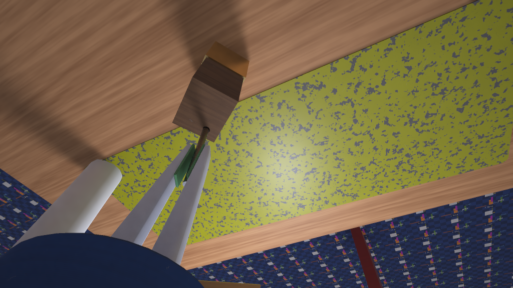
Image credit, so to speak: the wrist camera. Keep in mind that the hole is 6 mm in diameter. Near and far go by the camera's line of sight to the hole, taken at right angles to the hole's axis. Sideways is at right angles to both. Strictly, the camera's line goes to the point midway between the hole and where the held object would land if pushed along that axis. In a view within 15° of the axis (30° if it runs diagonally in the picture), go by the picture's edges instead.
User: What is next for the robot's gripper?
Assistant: It's lined up and straight, so slide it straight in.
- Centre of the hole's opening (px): (206, 129)
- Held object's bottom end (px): (205, 130)
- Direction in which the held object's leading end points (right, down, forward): [0.02, -0.58, 0.81]
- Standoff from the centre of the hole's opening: 1.8 mm
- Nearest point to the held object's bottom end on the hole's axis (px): (205, 130)
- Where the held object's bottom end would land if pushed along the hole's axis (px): (206, 129)
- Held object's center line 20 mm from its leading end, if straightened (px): (200, 144)
